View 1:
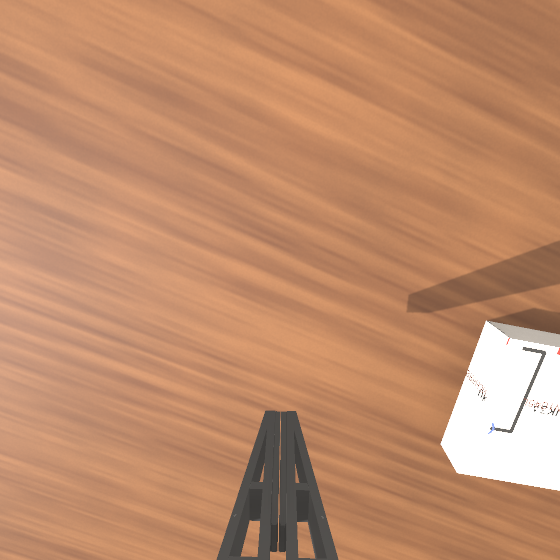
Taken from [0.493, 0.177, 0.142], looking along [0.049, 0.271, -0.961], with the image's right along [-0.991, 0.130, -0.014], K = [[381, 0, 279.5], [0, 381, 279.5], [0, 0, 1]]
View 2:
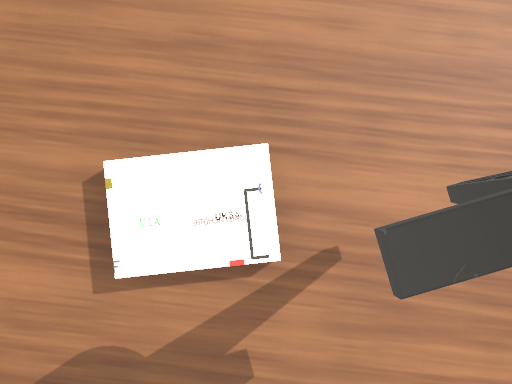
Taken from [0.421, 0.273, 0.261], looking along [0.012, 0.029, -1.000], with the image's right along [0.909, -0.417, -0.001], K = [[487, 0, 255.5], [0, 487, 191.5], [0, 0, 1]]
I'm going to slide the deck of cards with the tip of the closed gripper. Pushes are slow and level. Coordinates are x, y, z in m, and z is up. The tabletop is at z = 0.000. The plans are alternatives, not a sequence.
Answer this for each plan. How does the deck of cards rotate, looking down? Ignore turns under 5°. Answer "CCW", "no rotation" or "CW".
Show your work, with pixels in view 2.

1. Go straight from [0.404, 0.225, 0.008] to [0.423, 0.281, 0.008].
Center of mass: [193, 210]
Path: [264, 306] to [252, 192]
Looking along the push, its line passes 0.031 m right of the center of mass.
Pushing on the right turns it counterclockwise.
Answer: CCW

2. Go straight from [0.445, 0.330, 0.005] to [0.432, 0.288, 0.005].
Center of mass: [193, 210]
Path: [252, 90] to [261, 173]
Looking along the push, its line passes 0.037 m left of the center of mass.
Pushing on the left turns it clockwise.
Answer: CW

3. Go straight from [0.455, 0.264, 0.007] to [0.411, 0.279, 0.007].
Center of mass: [193, 210]
Path: [321, 196] to [232, 205]
The line of the push goes through the center of mass.
That leaves almost no lever to turn it.
Answer: no rotation

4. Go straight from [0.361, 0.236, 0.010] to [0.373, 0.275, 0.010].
Center of mass: [193, 210]
Path: [177, 322] to [169, 243]
Looking along the push, its line passes 0.014 m left of the center of mass.
Pushing on the left turns it clockwise.
Answer: CW

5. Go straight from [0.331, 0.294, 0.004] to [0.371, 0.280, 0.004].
Center of mass: [193, 210]
Path: [82, 243] to [163, 234]
Looking along the push, its line passes 0.011 m right of the center of mass.
Pushing on the right turns it counterclockwise.
Answer: CCW
